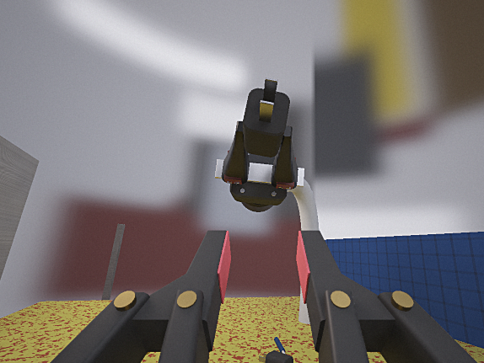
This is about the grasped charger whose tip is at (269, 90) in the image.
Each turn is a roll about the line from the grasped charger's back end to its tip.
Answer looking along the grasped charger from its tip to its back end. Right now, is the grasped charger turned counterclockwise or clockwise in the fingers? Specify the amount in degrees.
clockwise, 4.6°
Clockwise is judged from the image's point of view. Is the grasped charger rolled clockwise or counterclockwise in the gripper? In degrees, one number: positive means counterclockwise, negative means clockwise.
-4.6
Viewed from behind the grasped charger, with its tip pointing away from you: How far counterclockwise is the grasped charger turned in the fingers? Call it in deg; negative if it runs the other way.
+4.6
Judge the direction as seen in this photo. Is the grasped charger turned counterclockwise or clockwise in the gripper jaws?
clockwise
